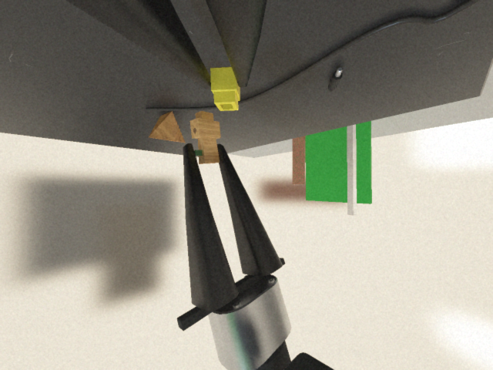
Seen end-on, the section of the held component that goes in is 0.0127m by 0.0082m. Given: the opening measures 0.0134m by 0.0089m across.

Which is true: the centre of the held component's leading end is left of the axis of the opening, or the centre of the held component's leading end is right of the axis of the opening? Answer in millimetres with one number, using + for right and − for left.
-18.6
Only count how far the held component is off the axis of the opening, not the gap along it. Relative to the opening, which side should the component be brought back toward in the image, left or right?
Right
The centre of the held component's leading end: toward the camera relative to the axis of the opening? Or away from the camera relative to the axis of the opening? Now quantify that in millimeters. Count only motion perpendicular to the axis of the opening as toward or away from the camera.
Can't tell exactly from this view: probably between 11.0 mm away and 22.0 mm away. A closer look or another angle would help.
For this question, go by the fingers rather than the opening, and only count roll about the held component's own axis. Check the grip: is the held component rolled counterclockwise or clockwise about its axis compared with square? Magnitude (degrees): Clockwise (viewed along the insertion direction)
Can't tell exactly from this view: somewhere between 21° clockwise and 10° counterclockwise. I'd look again from closer, or from another side.
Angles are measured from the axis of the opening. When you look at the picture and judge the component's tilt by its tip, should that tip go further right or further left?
The tip should go further right.
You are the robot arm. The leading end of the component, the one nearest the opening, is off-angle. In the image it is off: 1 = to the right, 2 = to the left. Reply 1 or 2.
2
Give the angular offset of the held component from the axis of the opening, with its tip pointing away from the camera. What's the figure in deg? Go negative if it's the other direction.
+1
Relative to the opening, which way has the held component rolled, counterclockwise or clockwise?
counterclockwise
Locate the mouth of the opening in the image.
(227, 107)
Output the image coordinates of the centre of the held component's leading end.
(204, 113)
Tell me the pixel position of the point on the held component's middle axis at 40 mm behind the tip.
(209, 160)
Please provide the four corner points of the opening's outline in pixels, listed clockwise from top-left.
(219, 104), (231, 104), (233, 109), (223, 109)
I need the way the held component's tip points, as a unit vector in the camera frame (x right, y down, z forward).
[-0.09, -0.99, -0.10]
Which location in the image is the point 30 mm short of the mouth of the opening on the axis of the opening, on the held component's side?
(227, 146)
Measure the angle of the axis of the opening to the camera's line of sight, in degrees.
73°
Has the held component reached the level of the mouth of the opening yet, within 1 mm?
yes
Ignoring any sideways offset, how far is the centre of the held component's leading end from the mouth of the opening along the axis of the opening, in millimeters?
0.6 mm
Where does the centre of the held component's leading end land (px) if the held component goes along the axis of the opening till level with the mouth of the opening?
(204, 112)
